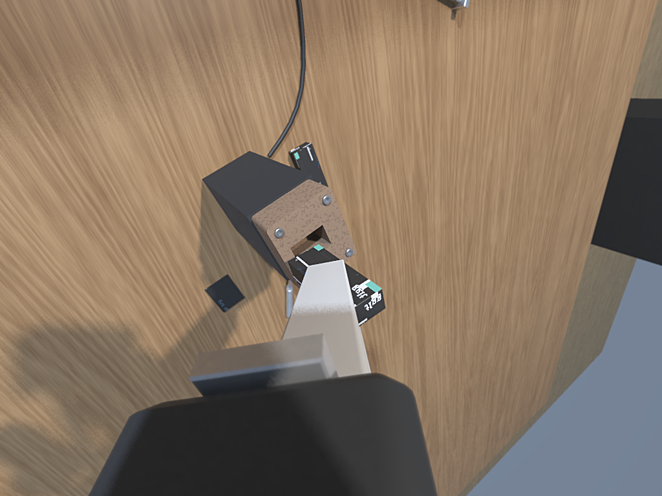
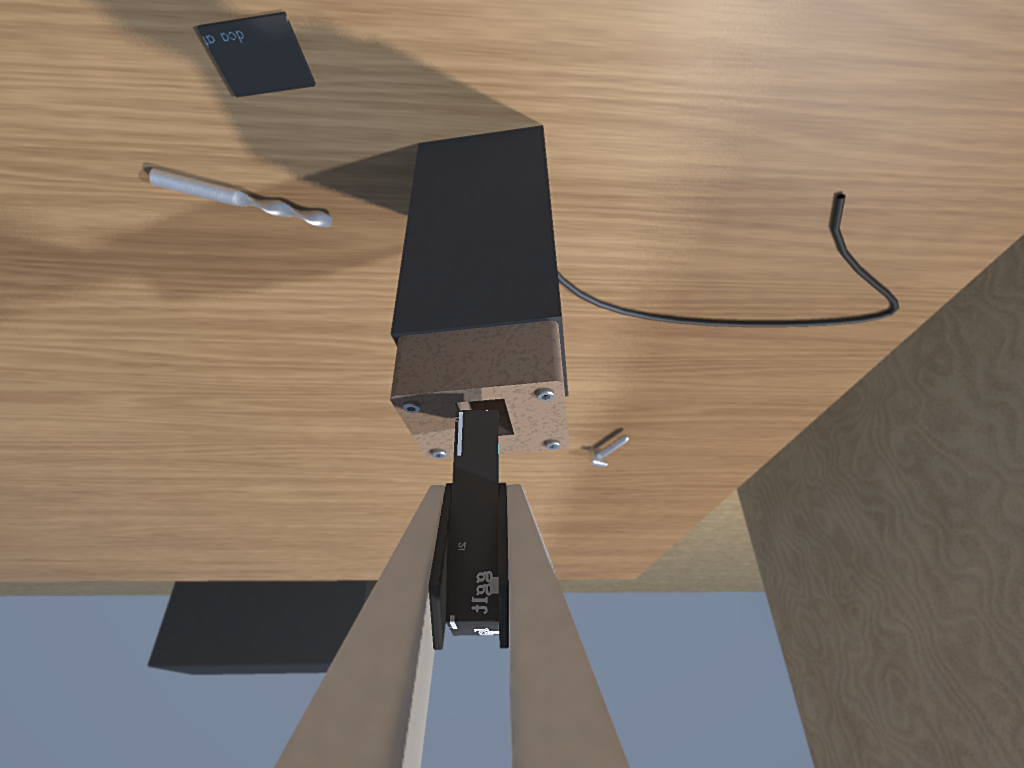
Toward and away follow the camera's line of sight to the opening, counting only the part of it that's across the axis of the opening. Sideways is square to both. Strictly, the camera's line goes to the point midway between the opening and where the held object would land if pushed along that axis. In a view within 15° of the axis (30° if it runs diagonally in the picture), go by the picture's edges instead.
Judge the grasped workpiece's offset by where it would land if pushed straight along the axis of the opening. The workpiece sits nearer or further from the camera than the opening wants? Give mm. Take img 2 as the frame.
Nearer, 9 mm.
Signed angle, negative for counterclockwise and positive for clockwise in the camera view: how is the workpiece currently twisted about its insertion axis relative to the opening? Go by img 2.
9°
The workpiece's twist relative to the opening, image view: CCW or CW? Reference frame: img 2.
CW
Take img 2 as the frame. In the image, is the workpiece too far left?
Yes
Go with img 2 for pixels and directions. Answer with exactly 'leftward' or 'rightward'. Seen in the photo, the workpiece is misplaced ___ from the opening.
leftward
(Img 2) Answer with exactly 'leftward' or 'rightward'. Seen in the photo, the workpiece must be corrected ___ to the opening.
rightward
